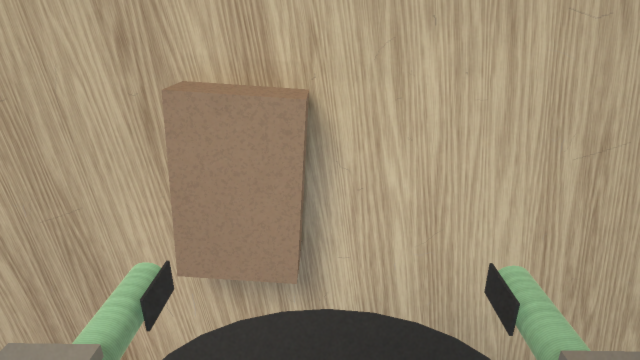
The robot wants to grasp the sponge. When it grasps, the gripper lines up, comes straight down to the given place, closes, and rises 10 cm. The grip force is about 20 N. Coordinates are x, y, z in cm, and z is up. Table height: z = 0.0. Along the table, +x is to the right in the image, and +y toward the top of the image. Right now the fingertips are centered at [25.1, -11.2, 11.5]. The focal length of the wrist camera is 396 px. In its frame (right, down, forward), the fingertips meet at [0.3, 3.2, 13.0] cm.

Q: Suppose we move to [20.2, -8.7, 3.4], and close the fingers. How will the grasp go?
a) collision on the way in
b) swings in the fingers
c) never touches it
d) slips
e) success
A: c

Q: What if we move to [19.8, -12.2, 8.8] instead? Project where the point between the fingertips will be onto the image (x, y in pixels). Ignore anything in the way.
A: [197, 256]

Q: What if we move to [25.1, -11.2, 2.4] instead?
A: [328, 175]

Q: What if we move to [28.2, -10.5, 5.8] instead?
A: [397, 189]

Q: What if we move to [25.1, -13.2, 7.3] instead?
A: [327, 257]
